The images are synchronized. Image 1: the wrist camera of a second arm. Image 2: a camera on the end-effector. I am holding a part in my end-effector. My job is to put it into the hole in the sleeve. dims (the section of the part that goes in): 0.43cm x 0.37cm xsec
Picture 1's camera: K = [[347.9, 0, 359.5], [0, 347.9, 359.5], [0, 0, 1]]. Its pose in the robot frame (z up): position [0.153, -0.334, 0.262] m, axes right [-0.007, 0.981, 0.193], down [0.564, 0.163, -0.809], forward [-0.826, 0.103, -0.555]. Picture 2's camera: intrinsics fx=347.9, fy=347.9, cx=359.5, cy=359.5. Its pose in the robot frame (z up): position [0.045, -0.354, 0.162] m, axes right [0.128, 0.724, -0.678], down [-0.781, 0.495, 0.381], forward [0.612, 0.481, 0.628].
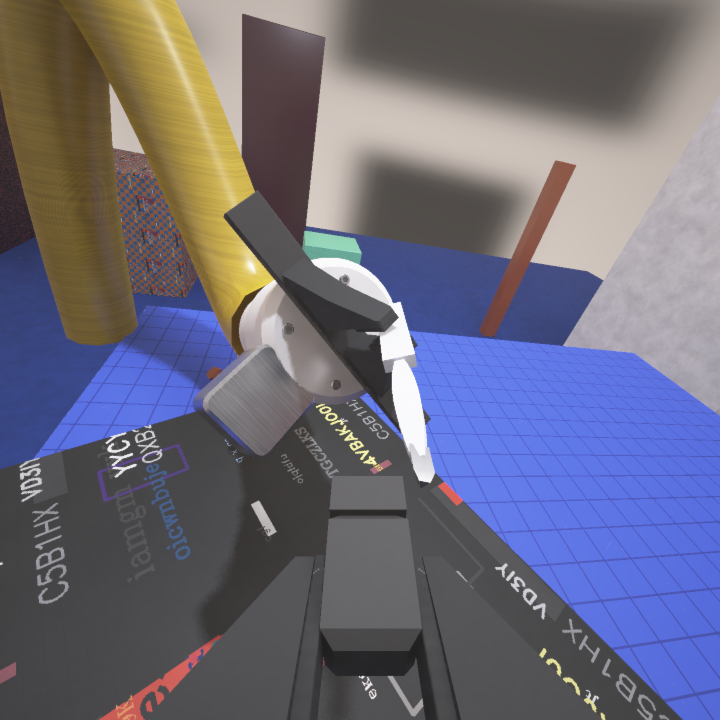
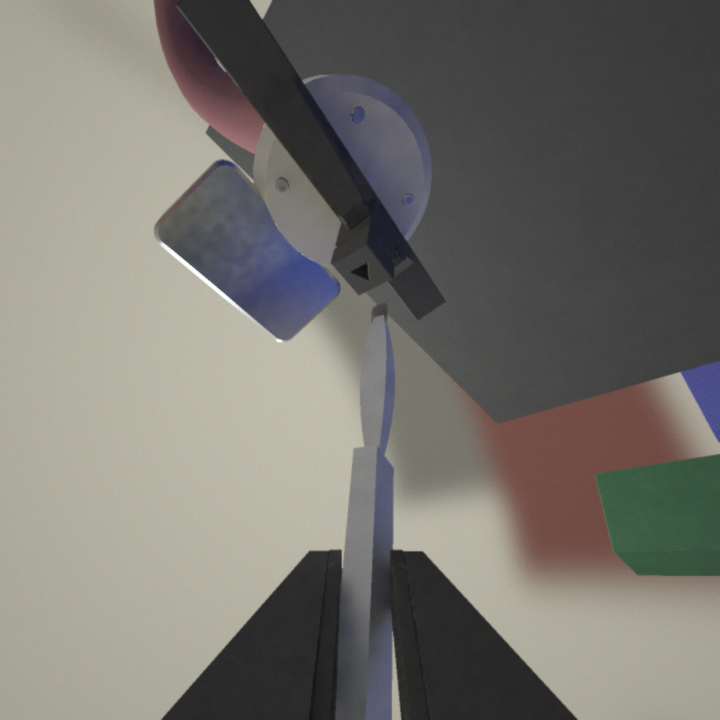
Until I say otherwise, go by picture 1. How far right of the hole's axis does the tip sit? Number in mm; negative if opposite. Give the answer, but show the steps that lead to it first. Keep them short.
Tip at (423, 483), hole at (367, 494)
Gap along the axis ≈ 1.8 mm
Pushed straight in, it lands at (425, 492)
Its miss has a component of 58.1 px right
Scale that way ≈ 5.57 px/mm
Offset = 58.1 / 5.57 = 10.4 mm
Answer: +10.4

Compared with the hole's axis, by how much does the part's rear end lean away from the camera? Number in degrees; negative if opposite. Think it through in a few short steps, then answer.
Tip at (423, 483)
50 mm back along its center line: (397, 352)
If it were straight, that would be at (398, 347)
The difference has a component of 5.4 px farther from the camera
At about 2.8 px/mm, that's 5.4 / 2.8 = 1.9 mm
Its rear end leans asin(1.9 / 50) = 2° that way, so its tip points closer to the camera
Answer: +2

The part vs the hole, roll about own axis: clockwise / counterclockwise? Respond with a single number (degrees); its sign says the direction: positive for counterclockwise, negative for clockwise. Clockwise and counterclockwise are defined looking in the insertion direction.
-14

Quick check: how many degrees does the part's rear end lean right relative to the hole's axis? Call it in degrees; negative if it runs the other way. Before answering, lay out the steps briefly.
Tip at (423, 483)
50 mm back along its center line: (397, 352)
If it were straight, that would be at (398, 347)
The difference has a component of 0.7 px left
At about 3.28 px/mm, that's 0.7 / 3.28 = 0.2 mm
Its rear end leans asin(0.2 / 50) = 0° that way
Answer: 0
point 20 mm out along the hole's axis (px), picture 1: (365, 419)
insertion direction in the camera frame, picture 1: [0.00, 0.53, -0.85]
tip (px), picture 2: (381, 305)
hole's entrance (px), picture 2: (362, 271)
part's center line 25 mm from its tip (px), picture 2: (378, 379)
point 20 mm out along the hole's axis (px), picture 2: (353, 328)
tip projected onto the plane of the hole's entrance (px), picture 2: (381, 300)

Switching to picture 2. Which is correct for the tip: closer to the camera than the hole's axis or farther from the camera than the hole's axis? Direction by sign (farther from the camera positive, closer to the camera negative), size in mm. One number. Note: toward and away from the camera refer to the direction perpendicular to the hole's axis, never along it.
+8.5

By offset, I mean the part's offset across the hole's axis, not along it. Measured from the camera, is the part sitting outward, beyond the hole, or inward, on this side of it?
Outward
